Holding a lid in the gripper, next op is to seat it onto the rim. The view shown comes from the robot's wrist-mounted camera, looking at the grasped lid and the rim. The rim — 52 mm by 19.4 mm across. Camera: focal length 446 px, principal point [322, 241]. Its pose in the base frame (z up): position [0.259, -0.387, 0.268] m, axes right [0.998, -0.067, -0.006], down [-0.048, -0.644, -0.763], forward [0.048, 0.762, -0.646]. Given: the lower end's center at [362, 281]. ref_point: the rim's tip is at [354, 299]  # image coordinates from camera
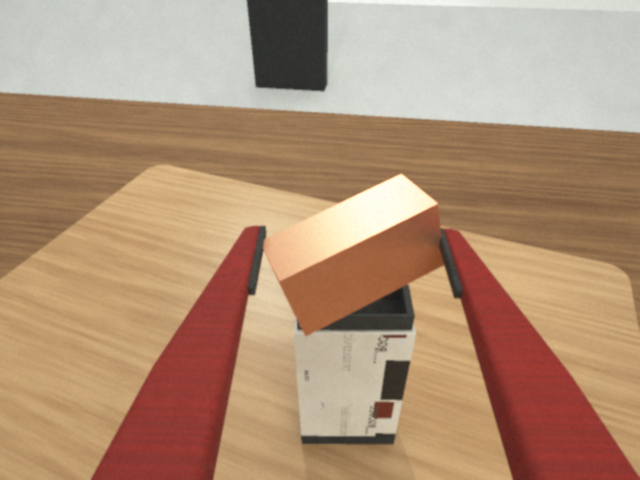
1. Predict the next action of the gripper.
Tilt the lid's top 14 deg right and 2 deg away from the camera, pivoting on its lower end. Twist it 23 deg clockwise, as seen from its top. Shift the lid 2.8 mm left and 23.0 mm away from the camera. Then slide it straight on.

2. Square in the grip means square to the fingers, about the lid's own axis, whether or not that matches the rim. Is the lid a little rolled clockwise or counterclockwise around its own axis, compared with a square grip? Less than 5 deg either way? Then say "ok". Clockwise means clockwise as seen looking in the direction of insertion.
Counterclockwise

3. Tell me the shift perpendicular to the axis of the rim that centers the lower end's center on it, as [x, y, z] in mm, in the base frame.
[1.3, 23.1, 0.0]

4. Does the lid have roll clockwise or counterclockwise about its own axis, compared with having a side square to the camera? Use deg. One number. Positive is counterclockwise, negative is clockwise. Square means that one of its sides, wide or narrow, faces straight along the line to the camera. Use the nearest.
15

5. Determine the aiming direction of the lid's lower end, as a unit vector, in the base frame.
[0.25, -0.01, -0.97]

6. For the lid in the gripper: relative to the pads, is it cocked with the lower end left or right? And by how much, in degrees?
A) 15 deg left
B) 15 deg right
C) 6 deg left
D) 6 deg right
B
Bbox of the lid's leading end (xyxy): [285, 233, 445, 337]
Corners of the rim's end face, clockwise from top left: [298, 284], [408, 284], [414, 316], [296, 315]
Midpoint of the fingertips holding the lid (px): [351, 230]
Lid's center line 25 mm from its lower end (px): [347, 229]
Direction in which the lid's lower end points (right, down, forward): [0.26, 0.73, 0.63]
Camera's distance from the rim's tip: 20.6 cm
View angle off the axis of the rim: 43 deg
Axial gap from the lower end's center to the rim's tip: 35.2 mm
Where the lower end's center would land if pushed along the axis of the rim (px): [358, 341]
